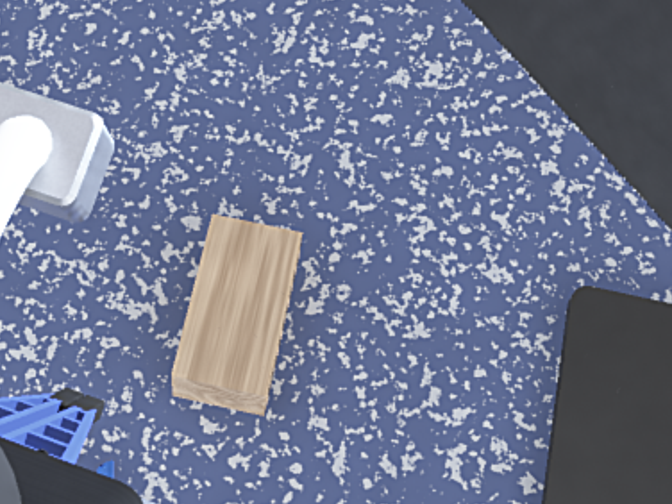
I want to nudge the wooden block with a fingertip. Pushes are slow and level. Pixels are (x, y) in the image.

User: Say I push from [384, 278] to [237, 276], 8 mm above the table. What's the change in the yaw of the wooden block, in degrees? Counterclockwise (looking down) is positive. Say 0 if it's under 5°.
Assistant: 36

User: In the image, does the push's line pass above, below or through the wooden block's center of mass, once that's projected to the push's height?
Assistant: Above it

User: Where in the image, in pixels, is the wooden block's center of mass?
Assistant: [238, 313]

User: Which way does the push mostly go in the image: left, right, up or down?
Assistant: left
